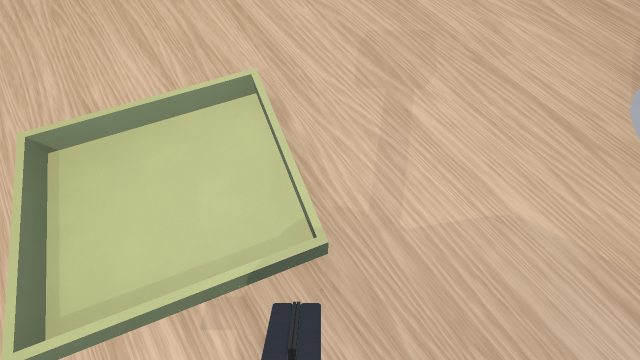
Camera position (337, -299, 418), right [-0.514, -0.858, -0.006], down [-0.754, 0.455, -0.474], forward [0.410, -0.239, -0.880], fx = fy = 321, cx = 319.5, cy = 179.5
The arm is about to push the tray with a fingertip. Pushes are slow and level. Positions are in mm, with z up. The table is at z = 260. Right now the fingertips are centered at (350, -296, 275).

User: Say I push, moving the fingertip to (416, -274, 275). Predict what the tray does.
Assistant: It slides along with almost no turn.

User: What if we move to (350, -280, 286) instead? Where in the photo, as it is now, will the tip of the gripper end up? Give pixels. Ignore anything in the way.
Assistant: (258, 346)

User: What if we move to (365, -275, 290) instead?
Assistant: (226, 314)
